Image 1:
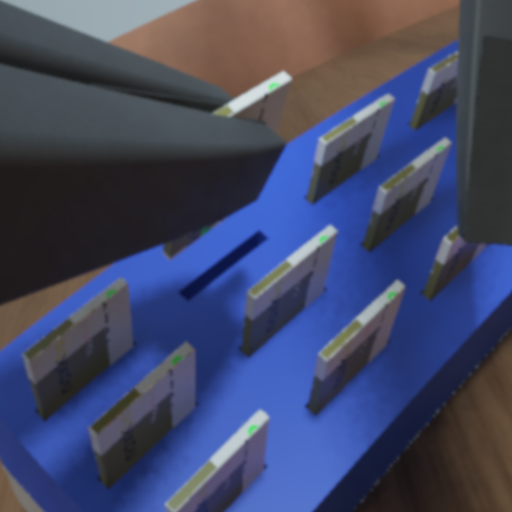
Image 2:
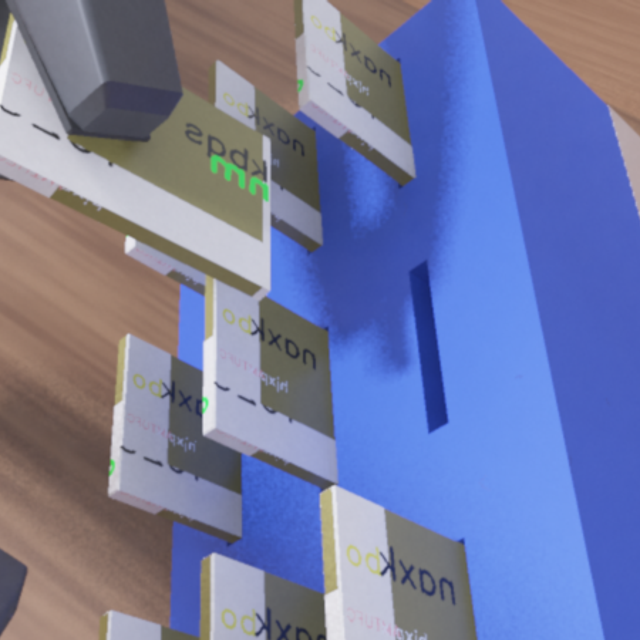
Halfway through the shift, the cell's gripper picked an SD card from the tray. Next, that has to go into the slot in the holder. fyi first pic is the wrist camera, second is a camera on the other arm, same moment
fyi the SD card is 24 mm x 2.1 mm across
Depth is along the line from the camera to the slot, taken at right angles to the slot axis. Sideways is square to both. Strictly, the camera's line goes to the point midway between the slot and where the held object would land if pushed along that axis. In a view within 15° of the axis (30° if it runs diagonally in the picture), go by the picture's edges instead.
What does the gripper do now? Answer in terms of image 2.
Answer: Swing the SD card's rear end 4 deg up in the image and 4 deg closer to the camera, pivoting on its leading end. Shift the SD card 2.4 mm down in the image and 8.8 mm closer to the camera. Then slide it straight in.

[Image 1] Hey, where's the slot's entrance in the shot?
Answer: (224, 264)

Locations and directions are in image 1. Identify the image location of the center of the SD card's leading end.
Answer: (212, 223)

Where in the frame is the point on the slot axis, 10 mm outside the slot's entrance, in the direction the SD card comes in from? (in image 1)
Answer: (227, 233)

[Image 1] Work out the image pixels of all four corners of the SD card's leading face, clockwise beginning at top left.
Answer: (162, 253), (253, 187), (260, 194), (169, 261)

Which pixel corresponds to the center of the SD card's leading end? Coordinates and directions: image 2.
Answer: (265, 216)

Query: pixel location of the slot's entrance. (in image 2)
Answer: (427, 342)

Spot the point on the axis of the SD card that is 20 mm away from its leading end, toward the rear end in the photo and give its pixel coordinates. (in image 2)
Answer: (110, 131)

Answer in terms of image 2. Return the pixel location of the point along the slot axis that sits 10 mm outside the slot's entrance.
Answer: (371, 307)

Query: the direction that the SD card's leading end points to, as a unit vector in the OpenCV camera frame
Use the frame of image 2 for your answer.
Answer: [0.75, 0.34, 0.57]

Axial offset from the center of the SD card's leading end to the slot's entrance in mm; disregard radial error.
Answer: 23.0 mm

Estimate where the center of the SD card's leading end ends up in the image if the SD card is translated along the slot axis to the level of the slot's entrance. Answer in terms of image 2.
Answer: (400, 303)

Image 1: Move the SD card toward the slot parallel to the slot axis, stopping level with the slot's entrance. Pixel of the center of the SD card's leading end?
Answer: (207, 296)

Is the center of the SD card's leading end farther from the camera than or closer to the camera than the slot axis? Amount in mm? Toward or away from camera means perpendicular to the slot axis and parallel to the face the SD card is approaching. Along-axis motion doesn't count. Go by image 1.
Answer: 8.5 mm closer

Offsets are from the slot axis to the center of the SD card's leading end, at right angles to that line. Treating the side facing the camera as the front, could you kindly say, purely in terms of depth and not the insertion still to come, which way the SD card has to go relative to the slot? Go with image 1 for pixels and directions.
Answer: Toward the back

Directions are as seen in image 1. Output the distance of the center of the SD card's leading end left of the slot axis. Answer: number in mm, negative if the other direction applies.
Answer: 3.1

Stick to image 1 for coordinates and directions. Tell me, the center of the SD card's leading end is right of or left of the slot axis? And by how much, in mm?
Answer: 3.1 mm left
